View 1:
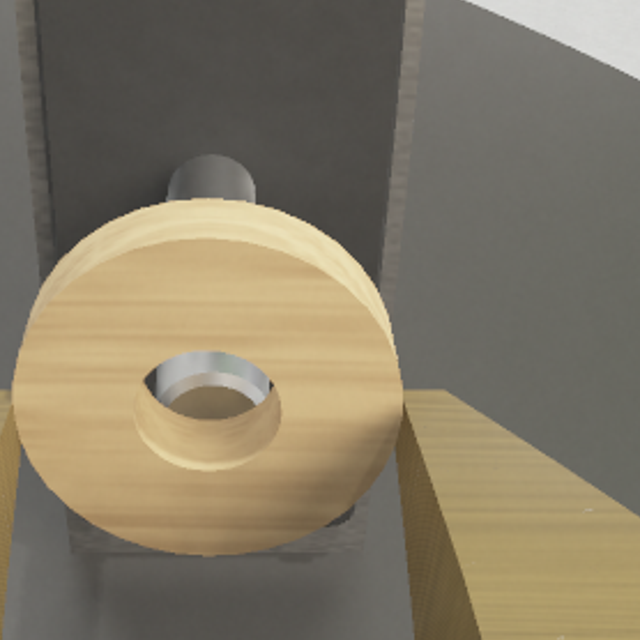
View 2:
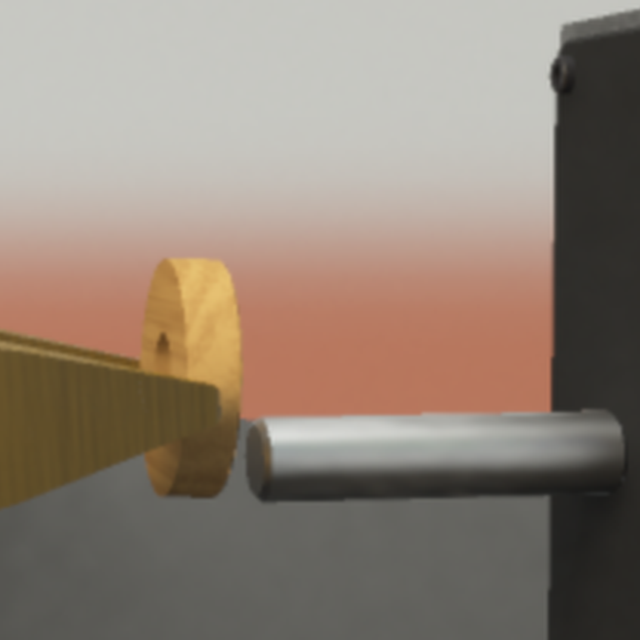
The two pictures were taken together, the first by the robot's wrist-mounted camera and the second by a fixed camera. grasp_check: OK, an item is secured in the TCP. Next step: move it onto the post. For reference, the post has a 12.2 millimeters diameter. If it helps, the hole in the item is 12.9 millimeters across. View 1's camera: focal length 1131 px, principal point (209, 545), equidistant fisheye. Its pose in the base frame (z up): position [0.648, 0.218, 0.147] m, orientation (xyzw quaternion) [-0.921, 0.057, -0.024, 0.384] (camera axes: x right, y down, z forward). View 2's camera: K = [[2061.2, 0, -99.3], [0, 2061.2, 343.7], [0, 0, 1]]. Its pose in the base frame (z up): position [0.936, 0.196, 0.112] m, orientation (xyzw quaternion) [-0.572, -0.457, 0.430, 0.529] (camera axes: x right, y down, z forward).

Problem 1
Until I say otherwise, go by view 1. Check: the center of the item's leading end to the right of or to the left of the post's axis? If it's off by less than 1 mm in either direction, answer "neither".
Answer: neither

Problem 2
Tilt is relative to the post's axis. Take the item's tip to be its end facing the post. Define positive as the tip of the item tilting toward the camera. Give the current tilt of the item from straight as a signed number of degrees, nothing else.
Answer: -2

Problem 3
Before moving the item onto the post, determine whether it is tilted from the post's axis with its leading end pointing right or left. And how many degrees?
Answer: Right, 1°

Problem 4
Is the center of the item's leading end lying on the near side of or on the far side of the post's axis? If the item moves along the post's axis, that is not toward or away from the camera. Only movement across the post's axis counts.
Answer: Near side

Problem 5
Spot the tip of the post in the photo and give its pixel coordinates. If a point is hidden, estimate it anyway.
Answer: (212, 425)

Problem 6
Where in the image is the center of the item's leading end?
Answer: (209, 364)

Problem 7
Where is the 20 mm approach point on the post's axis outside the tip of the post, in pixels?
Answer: (213, 565)

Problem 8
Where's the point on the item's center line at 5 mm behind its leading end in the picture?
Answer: (207, 395)

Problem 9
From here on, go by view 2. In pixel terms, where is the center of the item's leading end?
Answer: (214, 378)

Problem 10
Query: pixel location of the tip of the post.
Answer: (254, 460)

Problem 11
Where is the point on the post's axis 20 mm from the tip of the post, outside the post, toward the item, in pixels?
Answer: (117, 463)

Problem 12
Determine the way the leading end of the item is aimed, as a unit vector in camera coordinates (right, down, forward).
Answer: [1.00, 0.02, 0.07]

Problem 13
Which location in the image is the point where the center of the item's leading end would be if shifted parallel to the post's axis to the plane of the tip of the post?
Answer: (254, 377)

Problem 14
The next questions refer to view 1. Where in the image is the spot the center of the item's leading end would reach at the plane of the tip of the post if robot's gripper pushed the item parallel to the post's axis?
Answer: (209, 329)
